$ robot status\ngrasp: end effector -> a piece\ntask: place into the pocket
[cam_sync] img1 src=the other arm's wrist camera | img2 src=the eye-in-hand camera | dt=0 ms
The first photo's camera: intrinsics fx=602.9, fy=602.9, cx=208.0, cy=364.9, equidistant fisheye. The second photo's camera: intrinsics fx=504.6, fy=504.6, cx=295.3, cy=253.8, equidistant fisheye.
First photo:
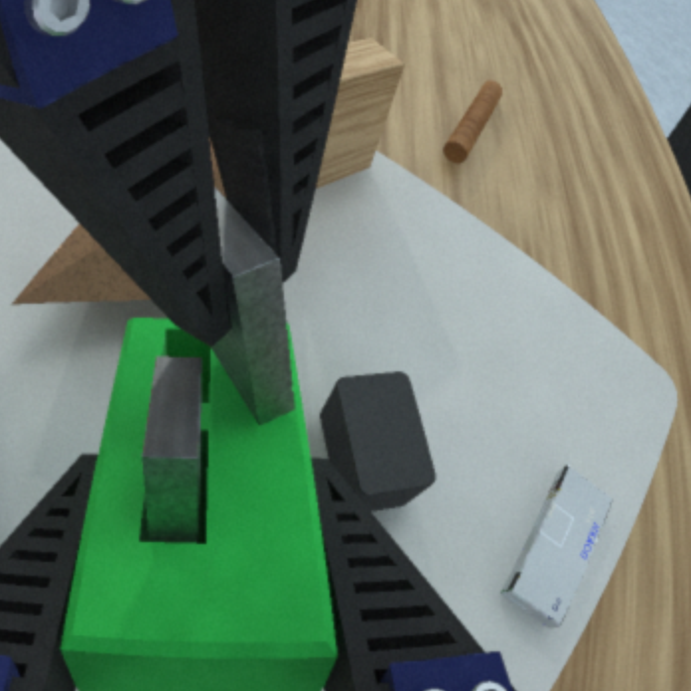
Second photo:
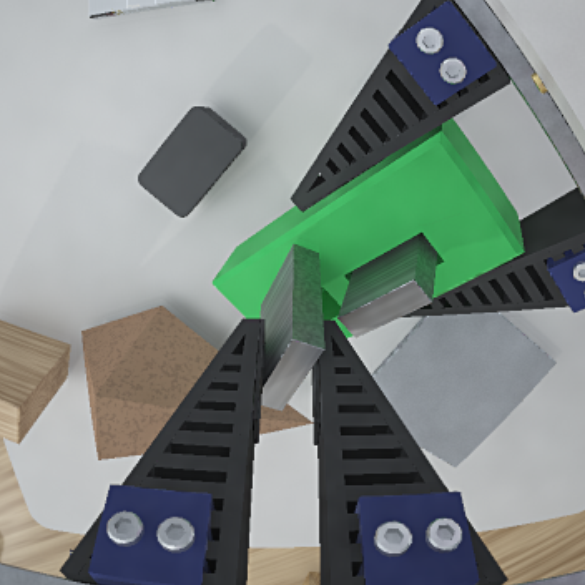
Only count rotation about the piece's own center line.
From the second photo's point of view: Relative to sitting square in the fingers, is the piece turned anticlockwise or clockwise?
clockwise
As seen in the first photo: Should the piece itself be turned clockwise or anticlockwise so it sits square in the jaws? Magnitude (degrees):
23 degrees anticlockwise
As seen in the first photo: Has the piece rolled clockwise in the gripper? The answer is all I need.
yes
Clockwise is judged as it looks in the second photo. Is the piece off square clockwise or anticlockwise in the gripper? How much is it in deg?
23 degrees clockwise
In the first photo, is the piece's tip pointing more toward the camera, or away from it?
away
